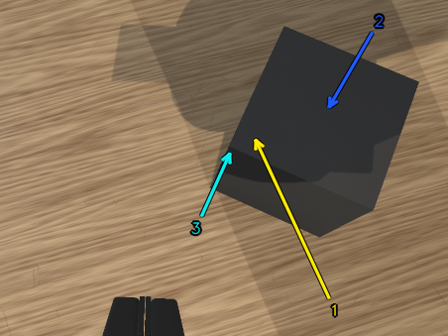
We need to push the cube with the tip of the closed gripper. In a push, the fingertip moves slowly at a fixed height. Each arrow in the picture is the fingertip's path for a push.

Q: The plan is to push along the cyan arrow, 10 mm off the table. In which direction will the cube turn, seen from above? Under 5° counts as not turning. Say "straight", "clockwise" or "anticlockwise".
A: clockwise

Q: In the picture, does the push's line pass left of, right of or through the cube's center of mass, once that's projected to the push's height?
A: Left of it

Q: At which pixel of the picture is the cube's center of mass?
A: [303, 140]

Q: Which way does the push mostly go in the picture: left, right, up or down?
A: up

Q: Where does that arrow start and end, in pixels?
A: From [201, 215] to [229, 153]
